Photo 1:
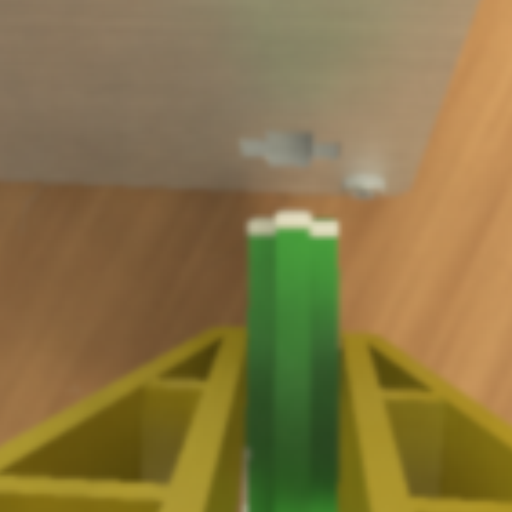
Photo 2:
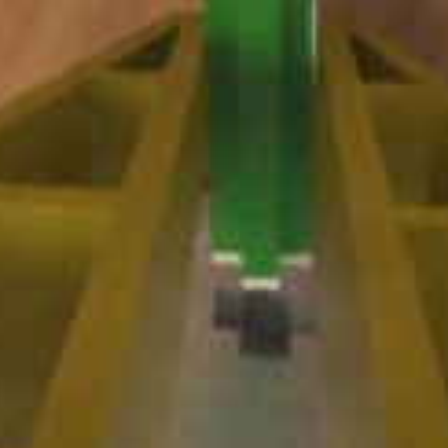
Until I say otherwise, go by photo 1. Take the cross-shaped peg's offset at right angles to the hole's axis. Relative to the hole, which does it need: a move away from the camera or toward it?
toward
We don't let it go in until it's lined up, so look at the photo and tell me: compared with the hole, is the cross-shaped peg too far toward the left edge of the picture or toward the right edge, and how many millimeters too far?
Toward the right edge, 0.7 mm
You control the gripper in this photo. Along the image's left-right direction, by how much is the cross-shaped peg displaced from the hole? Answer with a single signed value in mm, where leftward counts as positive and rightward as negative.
-0.7 mm
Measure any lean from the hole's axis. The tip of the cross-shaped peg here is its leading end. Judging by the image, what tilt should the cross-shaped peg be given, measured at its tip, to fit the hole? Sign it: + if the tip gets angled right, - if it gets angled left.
2°
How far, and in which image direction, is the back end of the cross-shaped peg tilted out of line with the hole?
2° to the right
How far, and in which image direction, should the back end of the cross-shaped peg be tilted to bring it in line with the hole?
2° to the left
